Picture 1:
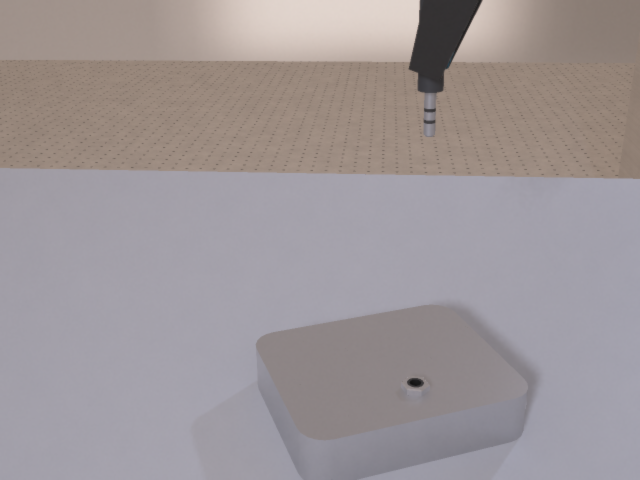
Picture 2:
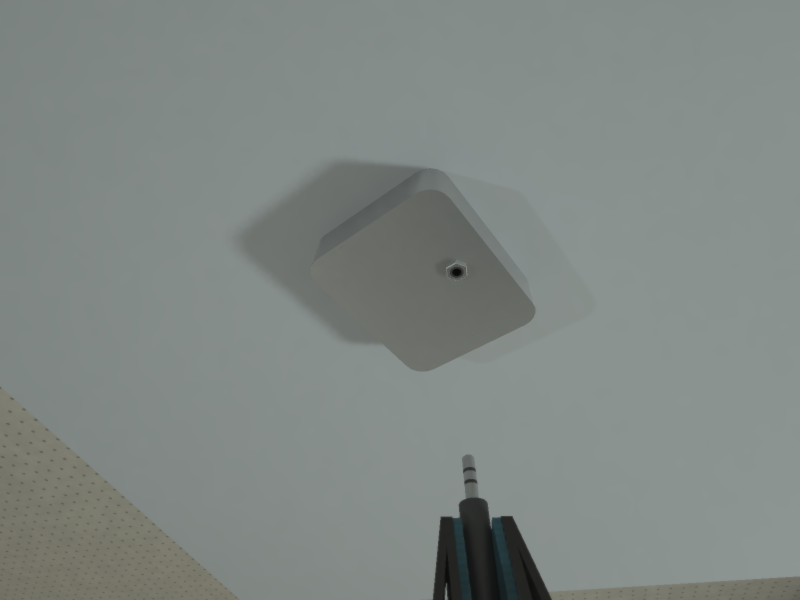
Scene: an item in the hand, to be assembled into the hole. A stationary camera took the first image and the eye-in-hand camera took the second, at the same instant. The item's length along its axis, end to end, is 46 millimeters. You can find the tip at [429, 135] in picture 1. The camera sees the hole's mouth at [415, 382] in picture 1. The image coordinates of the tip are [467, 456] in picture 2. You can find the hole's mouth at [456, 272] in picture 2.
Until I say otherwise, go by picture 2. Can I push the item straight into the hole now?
No. Swing the item's back end 2.1° left, pivoting on its tip. Move the item 1 mm right and 1 mm away from the camera. Then push it straight in.
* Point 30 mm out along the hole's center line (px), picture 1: [418, 305]
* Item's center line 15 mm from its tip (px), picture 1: [430, 86]
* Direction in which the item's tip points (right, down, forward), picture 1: [0.03, 0.90, 0.43]
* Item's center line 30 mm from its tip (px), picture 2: [480, 570]
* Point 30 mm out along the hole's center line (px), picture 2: [460, 320]
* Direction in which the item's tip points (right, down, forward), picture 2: [-0.01, -0.63, 0.77]
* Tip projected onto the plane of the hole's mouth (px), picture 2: [455, 271]
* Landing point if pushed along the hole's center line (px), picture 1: [417, 381]
